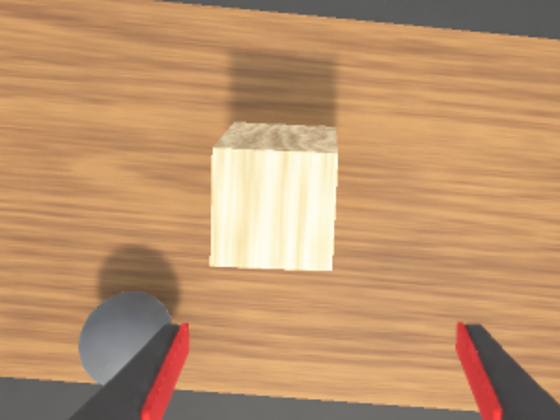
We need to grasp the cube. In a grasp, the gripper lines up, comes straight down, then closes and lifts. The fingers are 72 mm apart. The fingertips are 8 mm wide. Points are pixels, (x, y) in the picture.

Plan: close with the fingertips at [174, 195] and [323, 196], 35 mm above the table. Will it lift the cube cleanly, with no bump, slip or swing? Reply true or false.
false
